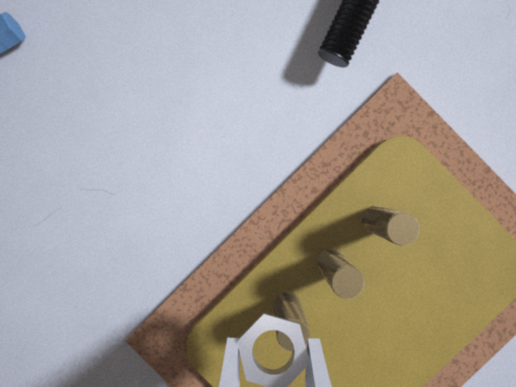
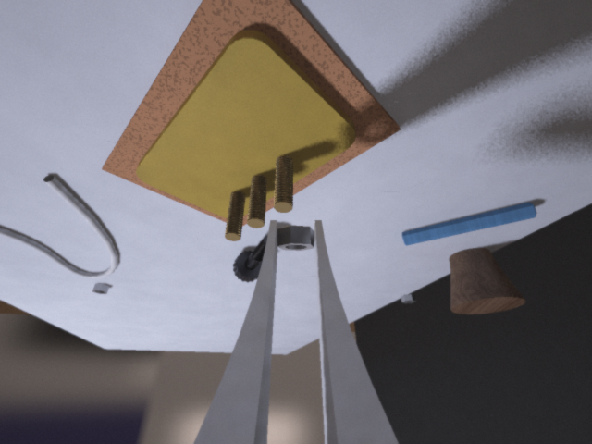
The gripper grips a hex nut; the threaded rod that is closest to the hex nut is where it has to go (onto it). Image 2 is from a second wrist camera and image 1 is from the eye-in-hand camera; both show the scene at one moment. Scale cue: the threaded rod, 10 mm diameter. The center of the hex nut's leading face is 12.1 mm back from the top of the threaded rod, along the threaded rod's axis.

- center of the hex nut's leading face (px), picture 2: [296, 229]
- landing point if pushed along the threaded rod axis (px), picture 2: [296, 209]

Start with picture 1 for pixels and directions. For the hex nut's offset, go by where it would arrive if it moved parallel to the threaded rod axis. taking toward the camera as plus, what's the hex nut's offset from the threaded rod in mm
+2 mm

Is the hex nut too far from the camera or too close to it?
Too close to the camera, by 2 mm.
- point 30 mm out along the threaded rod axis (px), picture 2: [281, 263]
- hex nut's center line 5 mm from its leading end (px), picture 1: [273, 350]
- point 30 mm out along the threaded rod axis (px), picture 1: [303, 384]
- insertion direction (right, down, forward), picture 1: [0.01, -0.04, 1.00]

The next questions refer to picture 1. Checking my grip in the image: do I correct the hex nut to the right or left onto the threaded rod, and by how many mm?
Right, 6 mm

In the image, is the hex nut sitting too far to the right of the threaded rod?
No
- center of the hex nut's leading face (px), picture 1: [272, 348]
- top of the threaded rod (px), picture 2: [283, 207]

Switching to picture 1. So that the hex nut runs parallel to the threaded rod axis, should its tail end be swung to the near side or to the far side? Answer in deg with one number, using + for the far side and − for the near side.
15

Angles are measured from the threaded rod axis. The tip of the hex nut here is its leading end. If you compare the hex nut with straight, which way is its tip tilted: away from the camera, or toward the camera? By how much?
Away from the camera, 15 degrees
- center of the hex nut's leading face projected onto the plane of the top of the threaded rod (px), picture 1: [271, 332]
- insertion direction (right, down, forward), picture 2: [0.00, -0.85, 0.52]
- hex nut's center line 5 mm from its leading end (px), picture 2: [296, 240]
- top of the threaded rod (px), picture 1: [293, 336]

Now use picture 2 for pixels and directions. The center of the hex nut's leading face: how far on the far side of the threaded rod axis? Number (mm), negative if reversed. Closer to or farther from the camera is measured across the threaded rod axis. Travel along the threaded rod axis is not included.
1

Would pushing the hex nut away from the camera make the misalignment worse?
Yes
